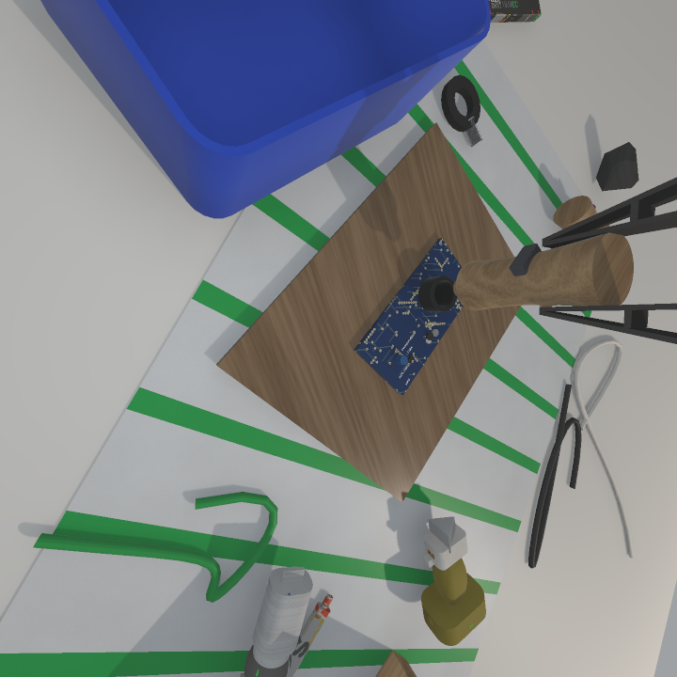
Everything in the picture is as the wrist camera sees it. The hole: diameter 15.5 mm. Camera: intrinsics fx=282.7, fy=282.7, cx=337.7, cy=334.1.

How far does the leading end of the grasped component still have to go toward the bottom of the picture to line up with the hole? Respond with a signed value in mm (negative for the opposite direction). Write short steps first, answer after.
Tip at (460, 287), hole at (444, 294)
Gap along the axis ≈ 11.6 mm
Pushed straight in, it lands at (443, 289)
Its miss has a component of 4.4 px toward the top of the picture
Scale that way ≈ 1.69 px/mm
Offset = 4.4 / 1.69 = 2.6 mm
Final answer: 2.6

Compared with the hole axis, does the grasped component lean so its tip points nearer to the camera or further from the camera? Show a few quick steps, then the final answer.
Tip at (460, 287)
50 mm back along its center line: (559, 276)
If it were straight, that would be at (563, 276)
The difference has a component of 3.9 px nearer to the camera
At about 1.39 px/mm, that's 3.9 / 1.39 = 2.8 mm
Its back end leans asin(2.8 / 50) = 3° that way, so its tip points further from the camera
Final answer: Further

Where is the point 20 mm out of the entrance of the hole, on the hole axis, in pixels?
(473, 291)
